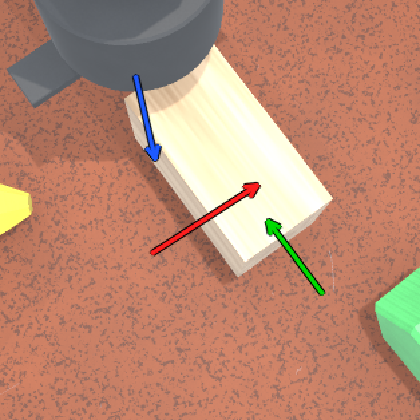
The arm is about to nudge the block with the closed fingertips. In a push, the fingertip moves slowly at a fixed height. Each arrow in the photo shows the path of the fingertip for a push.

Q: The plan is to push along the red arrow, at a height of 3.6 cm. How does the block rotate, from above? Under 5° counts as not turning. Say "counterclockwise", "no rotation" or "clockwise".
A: counterclockwise
